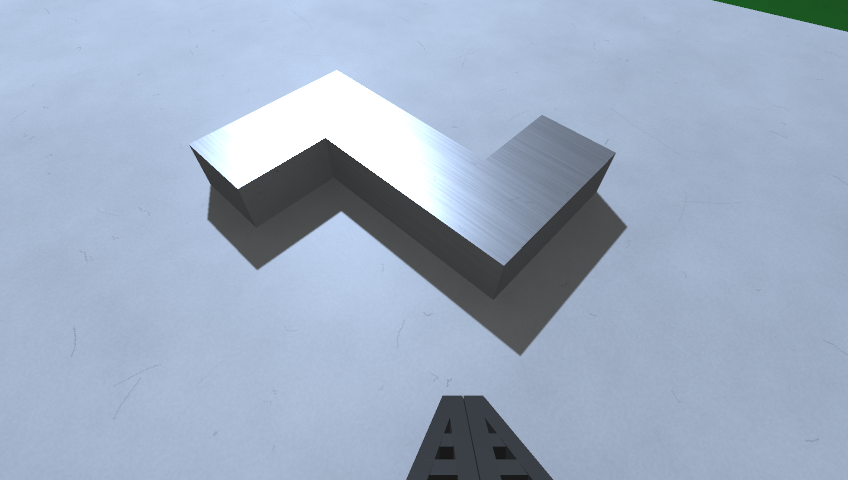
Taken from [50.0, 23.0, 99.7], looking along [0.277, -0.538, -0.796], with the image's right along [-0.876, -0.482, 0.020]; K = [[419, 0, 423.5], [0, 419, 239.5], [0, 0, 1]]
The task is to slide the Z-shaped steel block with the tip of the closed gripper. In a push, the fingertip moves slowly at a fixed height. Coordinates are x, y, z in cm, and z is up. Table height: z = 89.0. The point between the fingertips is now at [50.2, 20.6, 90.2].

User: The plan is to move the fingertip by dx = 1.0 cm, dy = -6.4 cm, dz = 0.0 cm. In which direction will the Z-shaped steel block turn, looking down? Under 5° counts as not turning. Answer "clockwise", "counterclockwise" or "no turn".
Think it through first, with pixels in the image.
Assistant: The push goes from [461, 426] to [523, 209].
In the image, it goes mostly up.
The center of mass is at [404, 169]. Projected to the push's height, it's at [404, 162].
The push's line passes right of the center of mass.
Pushing up, right of the center of mass, turns it counterclockwise.
Answer: counterclockwise
